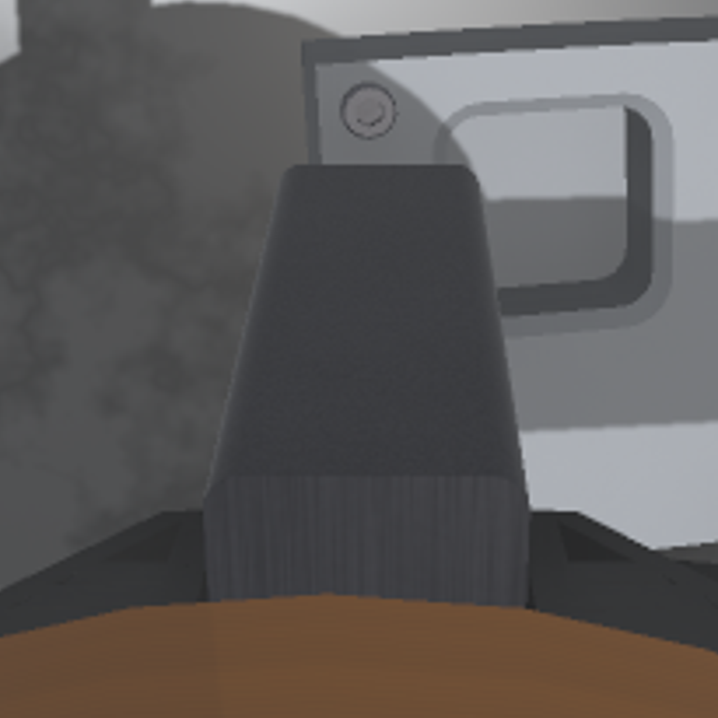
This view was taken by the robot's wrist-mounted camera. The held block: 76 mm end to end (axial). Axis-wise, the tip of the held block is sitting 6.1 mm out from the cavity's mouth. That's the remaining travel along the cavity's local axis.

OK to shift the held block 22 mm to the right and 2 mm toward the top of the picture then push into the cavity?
No. Tilt the held block's rear end 9 degrees to the right and 3 degrees toward the top of the picture, pivoting on its leading end. Twist it 3 degrees anticlockwise, as seen from its rear end. Then make that move, and guide it straight in.

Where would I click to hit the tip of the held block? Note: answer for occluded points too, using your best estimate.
(379, 259)

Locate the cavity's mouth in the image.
(556, 218)

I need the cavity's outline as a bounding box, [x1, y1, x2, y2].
[447, 108, 657, 327]

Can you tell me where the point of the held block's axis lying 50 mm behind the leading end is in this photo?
(372, 454)

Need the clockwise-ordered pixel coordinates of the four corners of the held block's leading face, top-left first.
(277, 164), (480, 164), (476, 351), (282, 351)

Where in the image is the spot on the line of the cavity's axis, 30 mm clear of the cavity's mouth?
(627, 295)

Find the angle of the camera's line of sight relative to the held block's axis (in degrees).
19 degrees

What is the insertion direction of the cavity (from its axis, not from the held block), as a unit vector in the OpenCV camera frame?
[-0.15, -0.39, 0.91]

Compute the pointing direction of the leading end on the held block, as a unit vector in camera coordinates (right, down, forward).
[0.00, -0.44, 0.90]

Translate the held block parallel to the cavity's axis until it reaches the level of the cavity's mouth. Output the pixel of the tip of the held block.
(372, 244)

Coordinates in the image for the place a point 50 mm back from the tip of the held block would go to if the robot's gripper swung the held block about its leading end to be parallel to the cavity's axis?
(462, 426)
